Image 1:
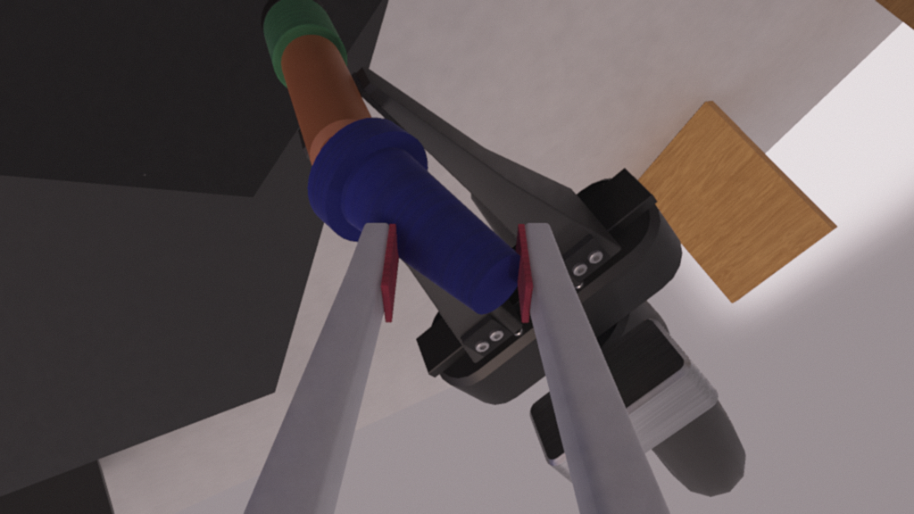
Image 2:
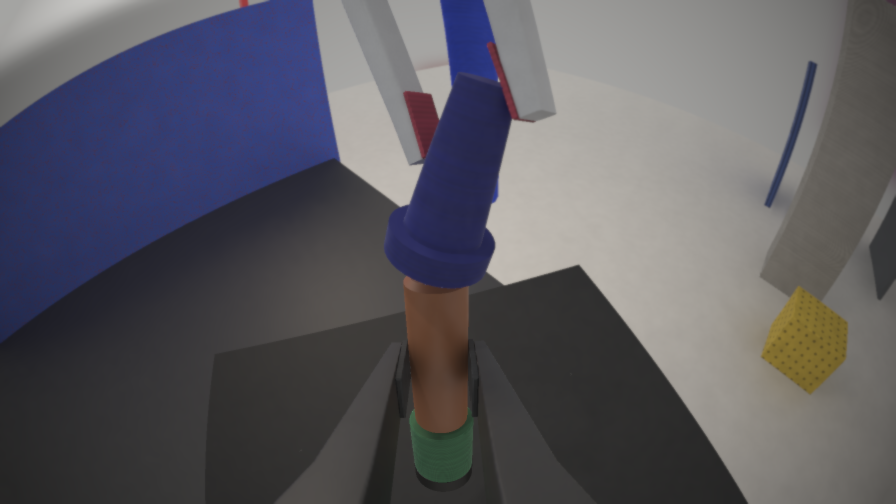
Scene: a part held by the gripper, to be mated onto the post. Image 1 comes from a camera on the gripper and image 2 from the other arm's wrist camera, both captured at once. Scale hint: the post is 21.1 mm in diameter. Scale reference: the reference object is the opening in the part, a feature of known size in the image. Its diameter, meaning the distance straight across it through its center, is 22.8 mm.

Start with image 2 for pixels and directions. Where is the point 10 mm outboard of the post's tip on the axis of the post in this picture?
(434, 244)
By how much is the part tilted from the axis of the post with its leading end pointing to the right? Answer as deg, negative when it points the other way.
-15
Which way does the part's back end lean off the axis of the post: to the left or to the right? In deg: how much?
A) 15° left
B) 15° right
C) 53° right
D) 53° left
B
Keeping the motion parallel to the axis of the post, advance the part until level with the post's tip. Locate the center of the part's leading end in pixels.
(436, 276)
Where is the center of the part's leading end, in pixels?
(436, 254)
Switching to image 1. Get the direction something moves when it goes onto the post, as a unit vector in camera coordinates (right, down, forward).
[-0.34, -0.65, 0.68]
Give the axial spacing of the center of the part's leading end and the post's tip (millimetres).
7.5 mm
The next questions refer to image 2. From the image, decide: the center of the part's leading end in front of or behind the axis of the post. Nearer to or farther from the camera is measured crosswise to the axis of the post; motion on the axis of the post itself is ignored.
In front
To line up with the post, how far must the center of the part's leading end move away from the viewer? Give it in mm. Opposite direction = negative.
1.7
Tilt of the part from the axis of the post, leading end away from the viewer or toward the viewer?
Away
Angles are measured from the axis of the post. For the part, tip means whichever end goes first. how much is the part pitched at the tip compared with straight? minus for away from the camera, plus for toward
-15°
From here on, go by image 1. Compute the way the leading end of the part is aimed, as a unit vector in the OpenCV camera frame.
[-0.66, -0.54, 0.53]
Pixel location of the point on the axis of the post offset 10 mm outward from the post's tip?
(357, 176)
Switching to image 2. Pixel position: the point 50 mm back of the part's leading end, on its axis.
(484, 94)
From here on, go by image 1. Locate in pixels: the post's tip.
(349, 156)
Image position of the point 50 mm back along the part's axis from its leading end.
(487, 275)
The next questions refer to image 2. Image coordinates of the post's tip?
(435, 274)
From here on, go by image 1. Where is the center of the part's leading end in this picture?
(360, 173)
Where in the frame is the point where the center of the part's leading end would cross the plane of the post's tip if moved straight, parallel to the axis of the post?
(354, 159)
